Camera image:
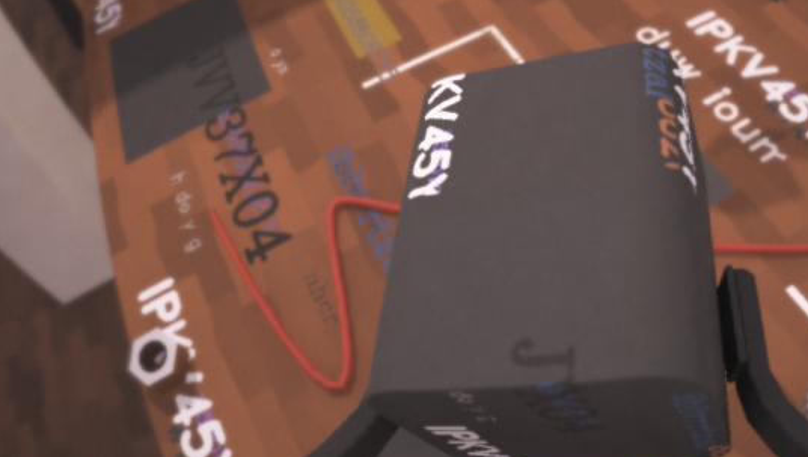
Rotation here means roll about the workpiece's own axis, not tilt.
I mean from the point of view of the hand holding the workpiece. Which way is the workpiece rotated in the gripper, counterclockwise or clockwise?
Counterclockwise

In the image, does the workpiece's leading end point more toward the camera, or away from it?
Away

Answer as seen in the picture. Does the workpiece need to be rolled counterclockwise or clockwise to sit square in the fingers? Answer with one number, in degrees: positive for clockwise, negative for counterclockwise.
15.6
